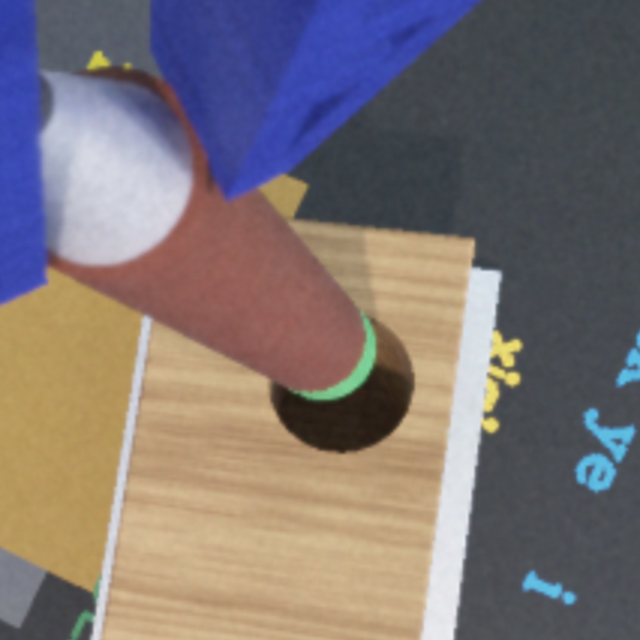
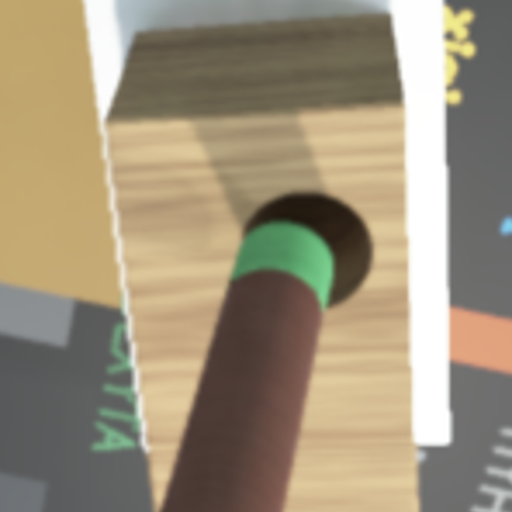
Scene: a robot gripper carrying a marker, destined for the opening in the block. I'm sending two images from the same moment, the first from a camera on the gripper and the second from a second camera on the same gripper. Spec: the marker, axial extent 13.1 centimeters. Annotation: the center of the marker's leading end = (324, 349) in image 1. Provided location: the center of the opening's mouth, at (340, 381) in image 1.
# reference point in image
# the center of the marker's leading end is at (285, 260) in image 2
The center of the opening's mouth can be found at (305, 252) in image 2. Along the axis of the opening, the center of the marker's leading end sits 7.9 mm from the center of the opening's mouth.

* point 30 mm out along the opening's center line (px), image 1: (344, 336)
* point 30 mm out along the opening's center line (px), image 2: (304, 347)
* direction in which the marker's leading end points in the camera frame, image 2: [0.22, -0.58, 0.79]
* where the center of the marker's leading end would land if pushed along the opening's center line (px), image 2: (286, 237)
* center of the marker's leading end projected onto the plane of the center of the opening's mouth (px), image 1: (324, 360)
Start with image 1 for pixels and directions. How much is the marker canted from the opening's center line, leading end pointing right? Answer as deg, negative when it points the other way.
8.5
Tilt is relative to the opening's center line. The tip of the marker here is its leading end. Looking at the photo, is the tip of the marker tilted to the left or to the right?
To the right.
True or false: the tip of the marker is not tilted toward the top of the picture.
False
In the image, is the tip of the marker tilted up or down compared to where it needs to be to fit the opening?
up
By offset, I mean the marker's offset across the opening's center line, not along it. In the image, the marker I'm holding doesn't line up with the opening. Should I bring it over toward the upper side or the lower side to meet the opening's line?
lower
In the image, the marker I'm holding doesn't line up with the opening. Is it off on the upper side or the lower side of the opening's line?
upper
